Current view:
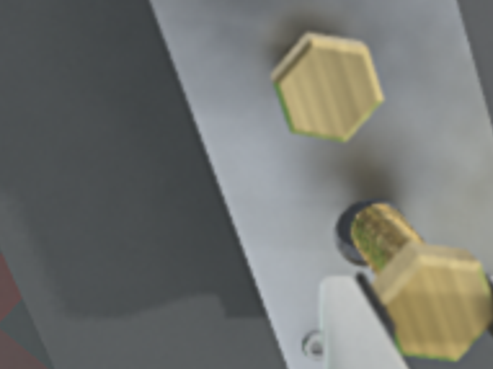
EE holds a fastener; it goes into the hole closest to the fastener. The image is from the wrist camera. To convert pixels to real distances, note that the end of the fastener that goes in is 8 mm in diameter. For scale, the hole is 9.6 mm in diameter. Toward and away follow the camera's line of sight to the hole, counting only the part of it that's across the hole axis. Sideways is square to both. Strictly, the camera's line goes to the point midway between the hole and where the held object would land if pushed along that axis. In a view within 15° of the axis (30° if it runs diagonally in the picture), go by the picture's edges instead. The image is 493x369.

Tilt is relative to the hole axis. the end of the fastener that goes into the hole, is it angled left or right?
left
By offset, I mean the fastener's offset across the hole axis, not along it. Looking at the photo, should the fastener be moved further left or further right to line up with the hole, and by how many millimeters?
Further left, 1.1 mm
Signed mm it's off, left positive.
-1.1 mm
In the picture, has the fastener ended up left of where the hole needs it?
No
